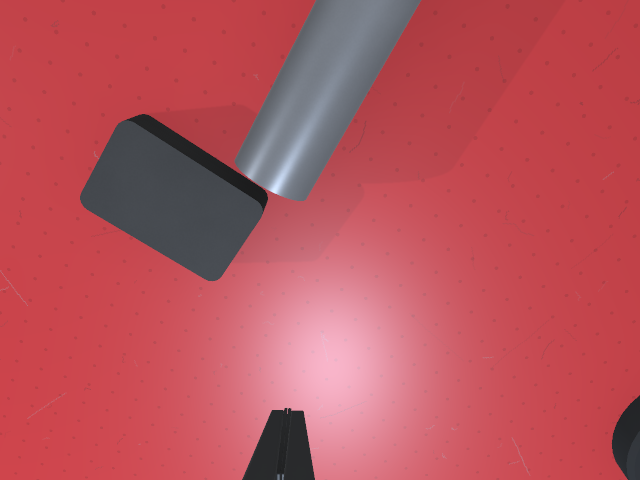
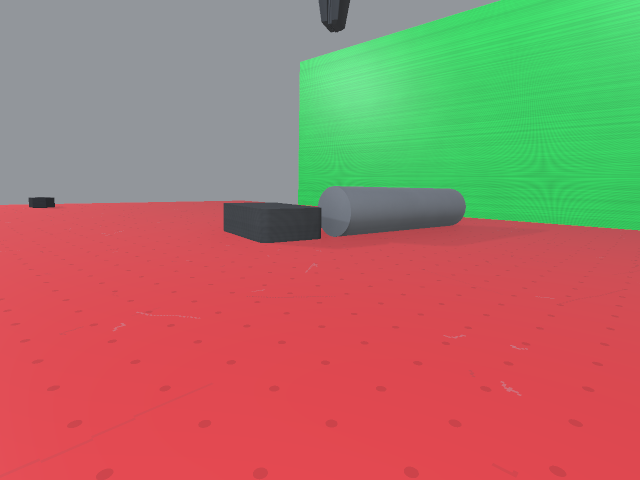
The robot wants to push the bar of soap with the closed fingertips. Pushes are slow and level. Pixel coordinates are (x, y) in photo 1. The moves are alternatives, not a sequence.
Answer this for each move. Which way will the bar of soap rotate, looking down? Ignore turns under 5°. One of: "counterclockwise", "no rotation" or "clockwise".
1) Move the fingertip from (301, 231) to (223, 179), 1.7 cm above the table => counterclockwise
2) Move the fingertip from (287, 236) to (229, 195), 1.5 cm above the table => counterclockwise
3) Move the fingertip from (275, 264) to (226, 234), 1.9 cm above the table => no rotation
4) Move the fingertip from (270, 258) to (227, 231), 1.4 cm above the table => no rotation
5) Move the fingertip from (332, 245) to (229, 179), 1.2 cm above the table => counterclockwise
